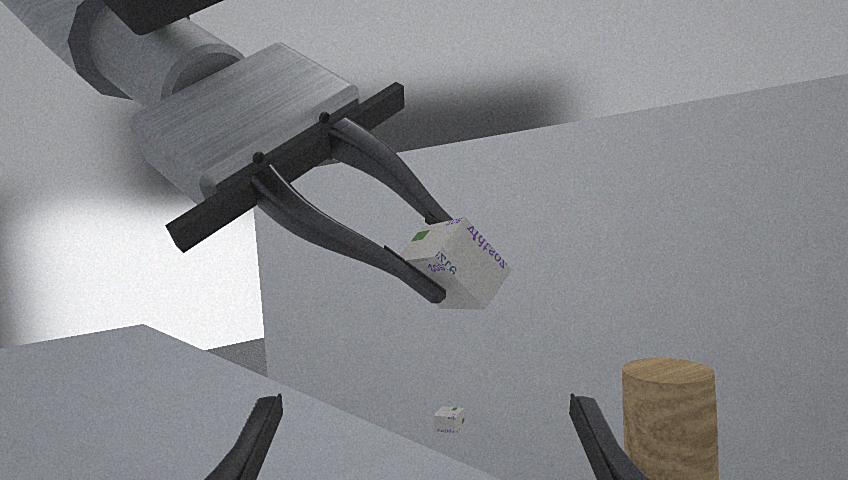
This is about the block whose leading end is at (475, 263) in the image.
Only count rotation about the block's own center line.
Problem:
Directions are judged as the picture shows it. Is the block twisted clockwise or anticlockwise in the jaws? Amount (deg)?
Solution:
11.3° anticlockwise
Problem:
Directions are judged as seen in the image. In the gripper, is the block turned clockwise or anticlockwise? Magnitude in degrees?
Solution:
11.3° anticlockwise
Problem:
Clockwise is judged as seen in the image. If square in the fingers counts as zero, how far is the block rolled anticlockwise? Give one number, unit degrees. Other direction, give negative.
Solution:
11.3
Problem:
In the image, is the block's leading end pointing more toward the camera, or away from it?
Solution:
Toward
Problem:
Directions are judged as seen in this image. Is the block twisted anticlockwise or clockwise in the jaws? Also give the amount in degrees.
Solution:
11.3° anticlockwise
